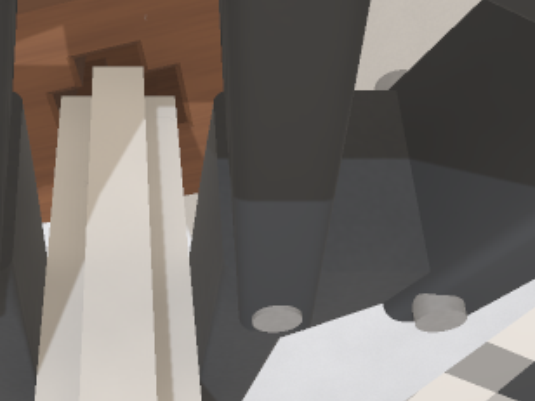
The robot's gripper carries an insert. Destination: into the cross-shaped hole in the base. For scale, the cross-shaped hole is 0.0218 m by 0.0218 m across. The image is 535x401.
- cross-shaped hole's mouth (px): [120, 110]
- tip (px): [118, 113]
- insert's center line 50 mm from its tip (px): [118, 319]
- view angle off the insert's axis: 32 degrees
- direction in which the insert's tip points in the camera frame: [0.00, -0.73, 0.69]
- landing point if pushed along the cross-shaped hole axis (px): [118, 107]
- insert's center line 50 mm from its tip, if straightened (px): [108, 309]

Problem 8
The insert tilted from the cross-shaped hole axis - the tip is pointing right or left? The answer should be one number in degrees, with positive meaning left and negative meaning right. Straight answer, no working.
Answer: 1

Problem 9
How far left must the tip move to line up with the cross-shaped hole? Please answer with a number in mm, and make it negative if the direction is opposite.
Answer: -0.4

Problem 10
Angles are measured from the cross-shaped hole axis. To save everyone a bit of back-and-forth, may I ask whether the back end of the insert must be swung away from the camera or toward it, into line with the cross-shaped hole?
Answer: Toward

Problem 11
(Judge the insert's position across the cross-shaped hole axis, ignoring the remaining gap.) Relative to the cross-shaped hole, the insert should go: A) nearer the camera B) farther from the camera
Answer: B

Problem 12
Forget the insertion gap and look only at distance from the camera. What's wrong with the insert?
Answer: Too close to the camera.

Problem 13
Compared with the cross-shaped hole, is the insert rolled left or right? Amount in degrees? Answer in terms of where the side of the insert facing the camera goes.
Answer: right, 14 degrees

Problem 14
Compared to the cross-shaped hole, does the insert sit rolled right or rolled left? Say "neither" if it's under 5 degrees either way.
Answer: right
